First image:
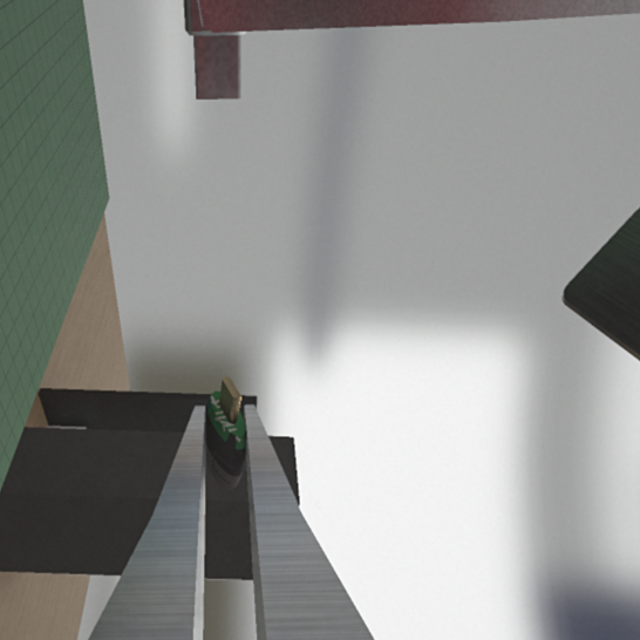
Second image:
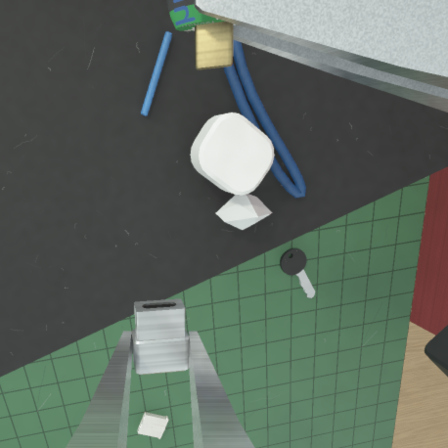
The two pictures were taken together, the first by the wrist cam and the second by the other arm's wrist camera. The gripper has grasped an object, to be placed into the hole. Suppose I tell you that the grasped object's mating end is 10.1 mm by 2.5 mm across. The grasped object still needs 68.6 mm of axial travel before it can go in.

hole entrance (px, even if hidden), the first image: (218, 90)
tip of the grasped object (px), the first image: (231, 387)
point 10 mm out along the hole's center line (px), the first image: (219, 141)
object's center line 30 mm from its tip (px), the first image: (220, 459)
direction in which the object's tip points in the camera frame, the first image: [0.11, -0.73, -0.67]
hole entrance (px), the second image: (159, 305)
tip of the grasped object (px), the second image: (214, 67)
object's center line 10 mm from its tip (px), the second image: (213, 22)
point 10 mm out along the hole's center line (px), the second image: (158, 277)
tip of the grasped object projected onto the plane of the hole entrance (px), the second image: (206, 304)
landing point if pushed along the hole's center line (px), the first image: (229, 107)
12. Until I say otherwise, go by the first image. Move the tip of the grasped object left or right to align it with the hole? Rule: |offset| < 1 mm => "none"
left
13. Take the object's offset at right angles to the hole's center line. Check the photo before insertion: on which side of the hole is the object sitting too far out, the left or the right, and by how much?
The right, 2 mm
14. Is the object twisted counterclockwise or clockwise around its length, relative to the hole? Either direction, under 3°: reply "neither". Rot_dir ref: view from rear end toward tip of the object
clockwise
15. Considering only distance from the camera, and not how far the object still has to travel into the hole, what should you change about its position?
Move it farther from the camera
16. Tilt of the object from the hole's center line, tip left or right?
right
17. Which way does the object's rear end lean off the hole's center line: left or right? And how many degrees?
left, 7°
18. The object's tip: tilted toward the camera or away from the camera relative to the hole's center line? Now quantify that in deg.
toward, 1°
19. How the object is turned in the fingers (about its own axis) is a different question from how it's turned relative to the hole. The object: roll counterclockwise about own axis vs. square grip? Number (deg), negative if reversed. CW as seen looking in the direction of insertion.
-21
